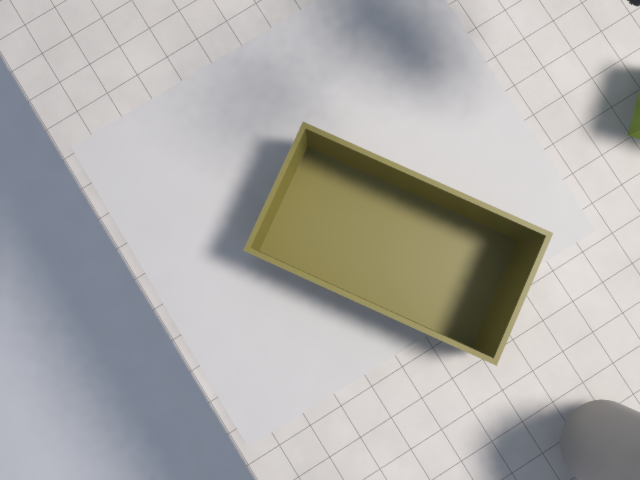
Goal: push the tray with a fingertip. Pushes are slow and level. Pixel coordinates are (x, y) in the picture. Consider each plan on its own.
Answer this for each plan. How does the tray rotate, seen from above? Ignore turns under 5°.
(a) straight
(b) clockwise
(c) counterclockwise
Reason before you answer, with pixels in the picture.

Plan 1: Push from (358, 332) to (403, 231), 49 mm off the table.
Center of mass: (391, 244)
Looking along the push, its line passes 1 mm right of the center of mass.
That leaves almost no lever to turn it.
Answer: a

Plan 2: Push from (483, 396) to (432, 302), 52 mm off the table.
Center of mass: (391, 244)
Looking along the push, its line passes 2 mm right of the center of mass.
The fingertip meets that side 52° from head-on, so it slides along it, and the force ends up right of the center of mass.
That turns it counterclockwise.
Answer: c

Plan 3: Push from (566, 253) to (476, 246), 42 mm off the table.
Center of mass: (391, 244)
Looking along the push, its line passes 2 mm right of the center of mass.
That leaves almost no lever to turn it.
Answer: a
